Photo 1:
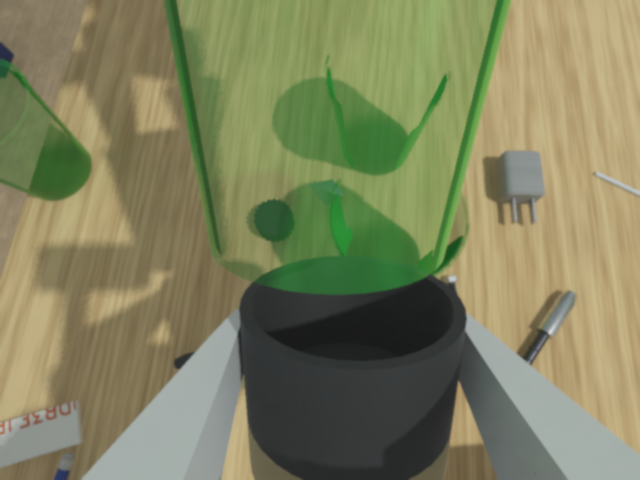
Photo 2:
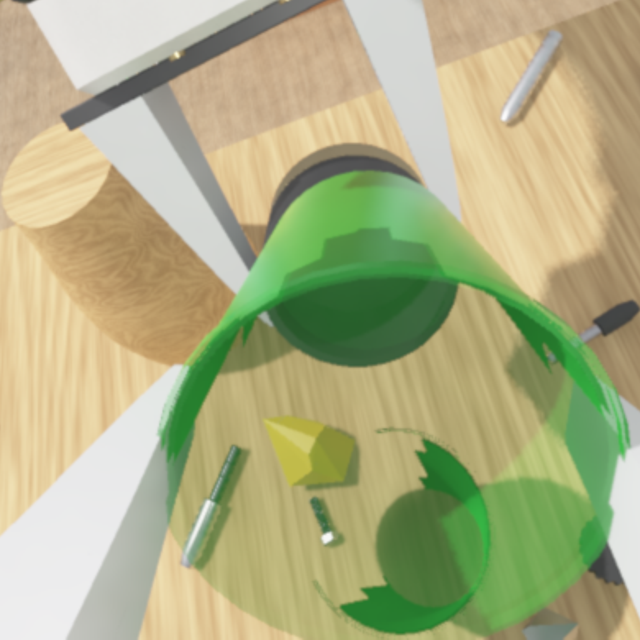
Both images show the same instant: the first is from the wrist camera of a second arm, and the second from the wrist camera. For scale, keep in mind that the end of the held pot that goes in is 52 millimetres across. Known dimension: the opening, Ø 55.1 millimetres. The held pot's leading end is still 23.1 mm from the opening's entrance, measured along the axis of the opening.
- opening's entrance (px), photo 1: (350, 298)
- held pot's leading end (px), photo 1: (326, 238)
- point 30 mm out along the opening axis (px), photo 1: (353, 194)
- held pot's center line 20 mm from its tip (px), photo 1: (329, 150)
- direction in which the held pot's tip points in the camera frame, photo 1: [-0.02, 0.94, 0.35]
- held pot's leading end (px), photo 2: (366, 265)
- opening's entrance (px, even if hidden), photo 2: (358, 281)
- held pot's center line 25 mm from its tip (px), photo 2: (370, 308)
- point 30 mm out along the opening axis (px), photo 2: (365, 329)
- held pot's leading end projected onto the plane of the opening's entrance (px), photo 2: (361, 234)
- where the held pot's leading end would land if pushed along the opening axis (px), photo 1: (326, 325)
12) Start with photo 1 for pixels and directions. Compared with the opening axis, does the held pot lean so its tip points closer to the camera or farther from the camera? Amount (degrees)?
0.9° farther
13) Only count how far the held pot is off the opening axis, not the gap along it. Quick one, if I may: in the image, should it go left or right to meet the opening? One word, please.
right
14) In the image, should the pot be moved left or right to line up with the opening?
Right
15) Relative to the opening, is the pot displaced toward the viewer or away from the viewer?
Toward the viewer
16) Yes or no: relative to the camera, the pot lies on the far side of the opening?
No
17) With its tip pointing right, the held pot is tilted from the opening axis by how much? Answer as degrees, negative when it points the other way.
-1.4
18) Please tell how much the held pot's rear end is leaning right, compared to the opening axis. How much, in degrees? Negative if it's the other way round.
1.4
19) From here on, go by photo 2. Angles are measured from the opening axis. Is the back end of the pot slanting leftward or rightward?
It slants leftward.
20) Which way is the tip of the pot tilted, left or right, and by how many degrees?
Right, 1.6 degrees
